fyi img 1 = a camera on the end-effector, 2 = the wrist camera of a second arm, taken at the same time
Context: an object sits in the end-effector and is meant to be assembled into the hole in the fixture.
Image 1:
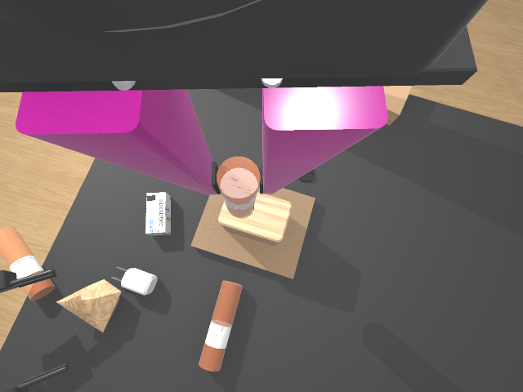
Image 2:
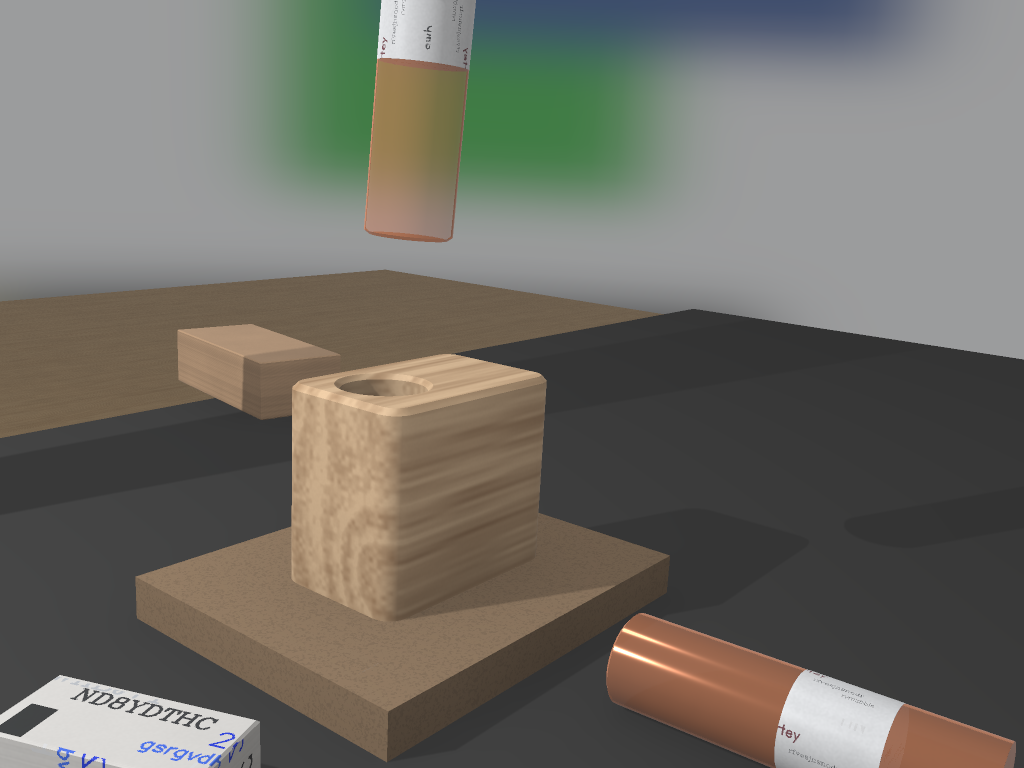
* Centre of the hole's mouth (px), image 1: [242, 206]
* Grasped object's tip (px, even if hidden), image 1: [240, 203]
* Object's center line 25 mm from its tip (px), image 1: [239, 198]
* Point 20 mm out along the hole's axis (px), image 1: [241, 202]
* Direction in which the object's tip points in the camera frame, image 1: [-0.07, 0.19, 0.98]
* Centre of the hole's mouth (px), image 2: [384, 384]
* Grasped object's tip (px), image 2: [408, 236]
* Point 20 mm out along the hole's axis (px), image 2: [385, 318]
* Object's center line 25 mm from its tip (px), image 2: [416, 147]
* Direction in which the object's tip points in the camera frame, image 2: [-0.11, 0.97, 0.22]
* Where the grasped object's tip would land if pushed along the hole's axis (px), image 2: [403, 387]
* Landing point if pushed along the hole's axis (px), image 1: [241, 212]
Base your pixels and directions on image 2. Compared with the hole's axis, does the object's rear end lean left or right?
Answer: Right
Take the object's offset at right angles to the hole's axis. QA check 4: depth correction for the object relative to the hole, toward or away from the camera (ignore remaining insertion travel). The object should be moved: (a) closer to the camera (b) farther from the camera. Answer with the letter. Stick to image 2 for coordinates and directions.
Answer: b
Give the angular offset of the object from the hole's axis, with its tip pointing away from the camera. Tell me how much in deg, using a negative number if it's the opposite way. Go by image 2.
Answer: -0.2
